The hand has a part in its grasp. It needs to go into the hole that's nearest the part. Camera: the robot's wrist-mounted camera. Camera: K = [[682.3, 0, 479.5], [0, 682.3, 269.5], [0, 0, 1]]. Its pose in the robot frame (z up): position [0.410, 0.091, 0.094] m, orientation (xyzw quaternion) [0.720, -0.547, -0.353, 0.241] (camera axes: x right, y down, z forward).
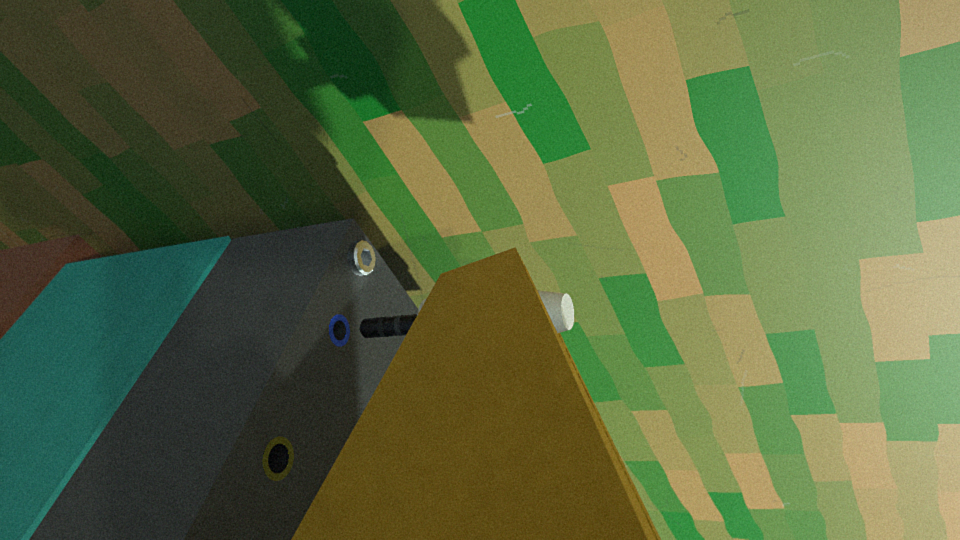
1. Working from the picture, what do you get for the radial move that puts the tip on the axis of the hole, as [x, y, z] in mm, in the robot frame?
[0.0, 0.0, 0.0]
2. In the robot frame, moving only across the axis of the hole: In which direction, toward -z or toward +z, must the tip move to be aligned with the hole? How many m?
0.0000 m
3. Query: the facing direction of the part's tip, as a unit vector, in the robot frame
[-0.55, 0.83, 0.00]
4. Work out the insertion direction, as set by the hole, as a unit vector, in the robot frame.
[-0.55, 0.84, 0.00]
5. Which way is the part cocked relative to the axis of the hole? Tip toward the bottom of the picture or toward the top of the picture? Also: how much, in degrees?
0°
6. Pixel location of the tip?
[363, 328]
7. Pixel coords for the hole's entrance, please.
[339, 330]
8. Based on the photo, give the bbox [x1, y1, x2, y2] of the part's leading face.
[359, 321, 368, 335]
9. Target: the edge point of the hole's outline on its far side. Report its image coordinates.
[345, 329]
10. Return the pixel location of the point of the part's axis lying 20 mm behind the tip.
[461, 320]
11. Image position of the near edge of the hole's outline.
[332, 330]
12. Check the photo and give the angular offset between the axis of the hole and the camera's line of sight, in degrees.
51
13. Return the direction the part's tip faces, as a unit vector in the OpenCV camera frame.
[-0.88, 0.11, 0.46]
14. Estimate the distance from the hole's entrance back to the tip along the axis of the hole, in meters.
0.0055
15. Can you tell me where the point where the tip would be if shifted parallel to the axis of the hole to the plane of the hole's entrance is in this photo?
[339, 330]
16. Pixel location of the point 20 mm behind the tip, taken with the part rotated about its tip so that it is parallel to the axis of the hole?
[461, 321]
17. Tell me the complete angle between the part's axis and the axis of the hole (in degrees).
0
